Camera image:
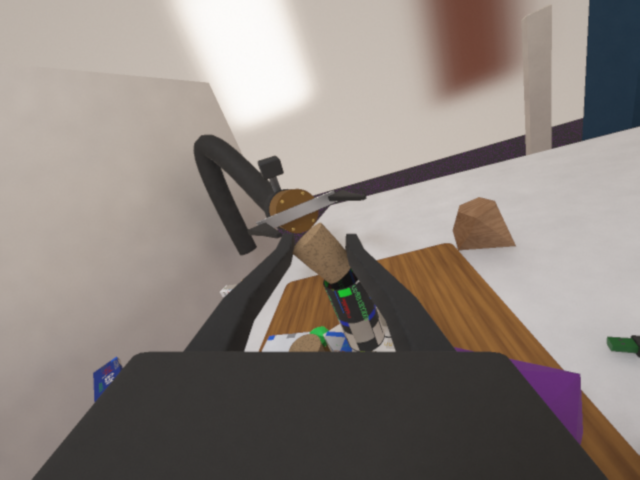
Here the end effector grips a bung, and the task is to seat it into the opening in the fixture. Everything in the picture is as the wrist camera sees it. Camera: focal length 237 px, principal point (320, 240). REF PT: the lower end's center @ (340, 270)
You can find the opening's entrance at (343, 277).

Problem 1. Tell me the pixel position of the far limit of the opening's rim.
(339, 268)

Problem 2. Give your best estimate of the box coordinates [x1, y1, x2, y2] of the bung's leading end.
[328, 257, 352, 283]

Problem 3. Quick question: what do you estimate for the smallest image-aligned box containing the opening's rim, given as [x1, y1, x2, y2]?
[324, 265, 362, 289]

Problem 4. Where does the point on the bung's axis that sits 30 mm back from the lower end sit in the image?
(314, 245)

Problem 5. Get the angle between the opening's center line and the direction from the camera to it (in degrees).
58.6°

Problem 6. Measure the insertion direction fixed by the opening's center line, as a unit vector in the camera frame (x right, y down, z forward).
[0.35, 0.87, 0.36]

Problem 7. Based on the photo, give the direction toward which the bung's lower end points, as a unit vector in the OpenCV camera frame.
[0.70, 0.68, 0.22]

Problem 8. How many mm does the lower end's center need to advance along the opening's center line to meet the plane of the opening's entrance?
6 mm

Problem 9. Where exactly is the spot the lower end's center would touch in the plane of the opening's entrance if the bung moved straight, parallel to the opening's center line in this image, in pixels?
(342, 275)

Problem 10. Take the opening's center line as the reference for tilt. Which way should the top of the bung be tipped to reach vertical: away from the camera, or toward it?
toward

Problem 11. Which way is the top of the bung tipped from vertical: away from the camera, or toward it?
away

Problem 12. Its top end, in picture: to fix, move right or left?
right

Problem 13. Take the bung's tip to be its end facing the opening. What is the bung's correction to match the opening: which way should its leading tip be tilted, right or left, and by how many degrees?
Left, 23.6 degrees
